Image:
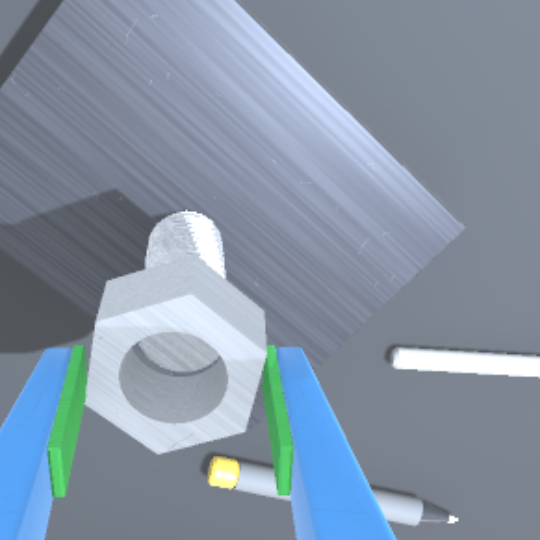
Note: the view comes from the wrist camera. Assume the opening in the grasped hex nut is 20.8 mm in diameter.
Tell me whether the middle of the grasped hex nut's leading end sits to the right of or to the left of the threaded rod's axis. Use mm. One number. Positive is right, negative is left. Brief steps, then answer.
Leading end at (178,334), threaded rod at (183,333)
Gap along the axis ≈ 2.3 mm
Pushed straight on, it lands at (178,329)
Its miss has a component of 4.8 px left
Scale that way ≈ 4.78 px/mm
Offset = 4.8 / 4.78 = 1.0 mm
So: -1.0
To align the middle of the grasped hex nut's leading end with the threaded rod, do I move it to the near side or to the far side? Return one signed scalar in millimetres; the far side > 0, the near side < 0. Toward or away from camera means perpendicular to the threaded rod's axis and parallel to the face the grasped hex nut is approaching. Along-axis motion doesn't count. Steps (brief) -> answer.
Leading end at (178,334), threaded rod at (183,333)
Gap along the axis ≈ 2.3 mm
Pushed straight on, it lands at (178,329)
Its miss has a component of 3.5 px to the near side
Scale that way ≈ 4.31 px/mm
Offset = 3.5 / 4.31 = 0.8 mm
So: 0.8
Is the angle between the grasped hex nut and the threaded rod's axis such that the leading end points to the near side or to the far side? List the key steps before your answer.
Leading end at (178,334)
10 mm back along its center line: (175,360)
If it were straight, that would be at (177,357)
The difference has a component of 2.9 px to the far side
At about 4.5 px/mm, that's 2.9 / 4.5 = 0.6 mm
Its back end leans asin(0.6 / 10) = 3° that way, so its leading end points to the near side
So: Near side
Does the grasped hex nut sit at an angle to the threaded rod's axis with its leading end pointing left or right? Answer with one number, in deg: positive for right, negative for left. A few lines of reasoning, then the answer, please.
Leading end at (178,334)
10 mm back along its center line: (175,360)
If it were straight, that would be at (177,357)
The difference has a component of 1.7 px left
At about 5.09 px/mm, that's 1.7 / 5.09 = 0.3 mm
Its back end leans asin(0.3 / 10) = 2° that way, so its leading end points right
So: 2
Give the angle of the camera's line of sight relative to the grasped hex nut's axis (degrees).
30
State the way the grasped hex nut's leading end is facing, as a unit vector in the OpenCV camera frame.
[0.02, -0.57, 0.82]
